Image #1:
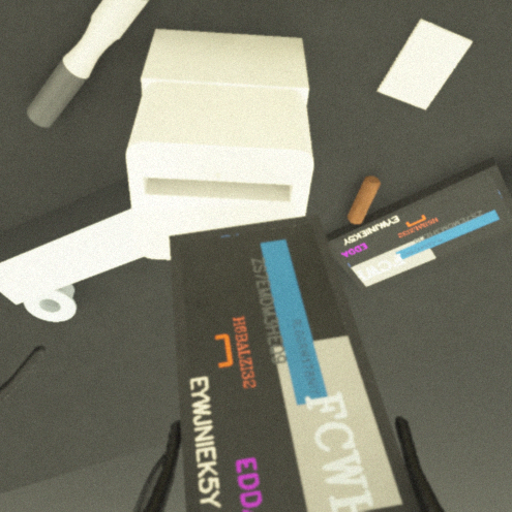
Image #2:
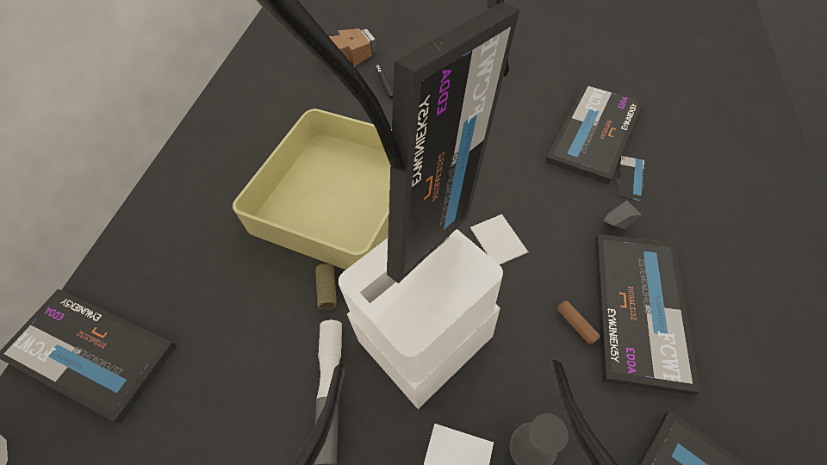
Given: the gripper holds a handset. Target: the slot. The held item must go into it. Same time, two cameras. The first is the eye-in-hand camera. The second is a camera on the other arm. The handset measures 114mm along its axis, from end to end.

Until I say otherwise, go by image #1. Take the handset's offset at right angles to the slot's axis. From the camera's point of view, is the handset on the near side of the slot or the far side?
The far side.
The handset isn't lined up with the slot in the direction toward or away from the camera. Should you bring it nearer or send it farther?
Nearer
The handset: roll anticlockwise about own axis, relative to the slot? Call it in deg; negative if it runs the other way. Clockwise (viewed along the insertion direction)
7
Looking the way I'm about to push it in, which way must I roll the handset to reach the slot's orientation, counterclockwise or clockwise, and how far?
Clockwise, 7°.
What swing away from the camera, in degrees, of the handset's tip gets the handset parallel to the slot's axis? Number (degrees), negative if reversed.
0
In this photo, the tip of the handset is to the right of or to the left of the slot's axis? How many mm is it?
right, 11 mm
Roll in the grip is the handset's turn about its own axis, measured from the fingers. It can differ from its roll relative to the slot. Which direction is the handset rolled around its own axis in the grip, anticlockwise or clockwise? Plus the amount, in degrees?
0°
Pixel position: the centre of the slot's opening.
(217, 189)
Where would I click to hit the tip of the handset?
(244, 231)
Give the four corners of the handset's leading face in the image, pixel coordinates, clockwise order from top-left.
(168, 234), (317, 213), (317, 227), (171, 249)
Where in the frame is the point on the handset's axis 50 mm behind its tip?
(265, 336)
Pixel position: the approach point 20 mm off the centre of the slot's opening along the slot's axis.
(215, 223)
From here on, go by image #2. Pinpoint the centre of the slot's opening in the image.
(406, 264)
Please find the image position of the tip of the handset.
(429, 245)
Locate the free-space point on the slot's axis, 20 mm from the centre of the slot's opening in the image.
(403, 244)
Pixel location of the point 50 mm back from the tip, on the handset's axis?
(440, 175)
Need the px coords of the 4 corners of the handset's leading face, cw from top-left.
(386, 274), (457, 211), (468, 218), (398, 284)
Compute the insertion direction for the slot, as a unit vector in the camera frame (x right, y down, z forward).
[0.05, 0.55, 0.83]
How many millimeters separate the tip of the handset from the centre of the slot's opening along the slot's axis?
16 mm
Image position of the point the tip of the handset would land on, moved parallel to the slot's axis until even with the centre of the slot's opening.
(430, 260)
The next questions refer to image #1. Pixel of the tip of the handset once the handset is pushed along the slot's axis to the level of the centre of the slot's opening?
(244, 205)
